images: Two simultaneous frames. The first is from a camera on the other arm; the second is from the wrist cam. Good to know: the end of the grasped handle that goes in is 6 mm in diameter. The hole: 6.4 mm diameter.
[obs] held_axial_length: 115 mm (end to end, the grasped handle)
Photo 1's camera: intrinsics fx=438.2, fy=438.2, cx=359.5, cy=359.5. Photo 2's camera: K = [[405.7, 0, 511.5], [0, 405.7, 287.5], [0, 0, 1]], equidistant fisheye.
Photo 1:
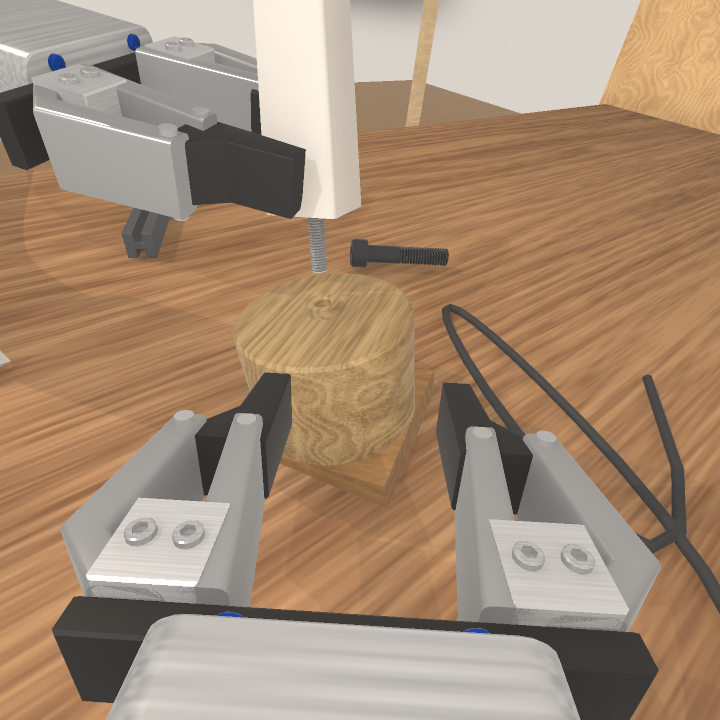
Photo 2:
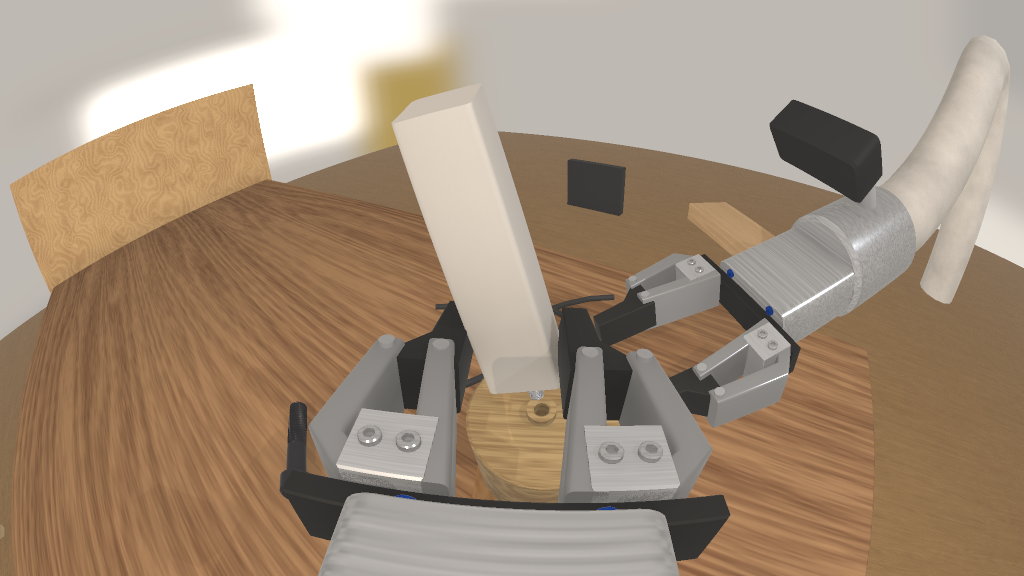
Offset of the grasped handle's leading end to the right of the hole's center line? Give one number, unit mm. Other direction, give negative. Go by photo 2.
-1.7
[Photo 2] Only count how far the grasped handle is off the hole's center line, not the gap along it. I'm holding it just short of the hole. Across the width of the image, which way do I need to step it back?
To the right.
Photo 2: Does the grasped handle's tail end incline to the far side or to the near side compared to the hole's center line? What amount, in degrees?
1.3 deg to the far side
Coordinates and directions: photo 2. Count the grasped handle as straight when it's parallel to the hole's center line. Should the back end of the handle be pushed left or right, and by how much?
Right, 9.5°
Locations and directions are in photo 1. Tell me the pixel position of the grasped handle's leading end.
[319, 270]
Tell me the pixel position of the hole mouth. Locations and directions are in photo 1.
[322, 301]
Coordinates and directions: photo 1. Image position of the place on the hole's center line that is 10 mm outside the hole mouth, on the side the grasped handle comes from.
[319, 277]
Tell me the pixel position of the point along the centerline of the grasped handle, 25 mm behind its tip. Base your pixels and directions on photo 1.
[315, 198]
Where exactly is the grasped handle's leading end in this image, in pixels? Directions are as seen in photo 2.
[537, 394]
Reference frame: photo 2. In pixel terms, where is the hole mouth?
[541, 408]
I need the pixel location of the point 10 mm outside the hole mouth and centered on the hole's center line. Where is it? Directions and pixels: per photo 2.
[541, 396]
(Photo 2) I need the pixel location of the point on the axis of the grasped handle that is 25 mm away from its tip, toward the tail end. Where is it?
[524, 356]
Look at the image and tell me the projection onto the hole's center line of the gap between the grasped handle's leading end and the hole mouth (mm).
12.0
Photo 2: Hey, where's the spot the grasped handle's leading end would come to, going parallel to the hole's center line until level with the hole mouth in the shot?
[537, 409]
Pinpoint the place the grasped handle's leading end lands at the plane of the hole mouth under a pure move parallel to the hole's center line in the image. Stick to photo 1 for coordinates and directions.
[323, 299]
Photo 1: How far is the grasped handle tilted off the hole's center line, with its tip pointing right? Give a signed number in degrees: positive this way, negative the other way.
-5.3
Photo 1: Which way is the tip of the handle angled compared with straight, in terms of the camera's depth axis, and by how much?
Toward the camera, 8.0°
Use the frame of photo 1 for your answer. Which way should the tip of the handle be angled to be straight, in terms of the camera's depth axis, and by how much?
Away from the camera, 8.0°
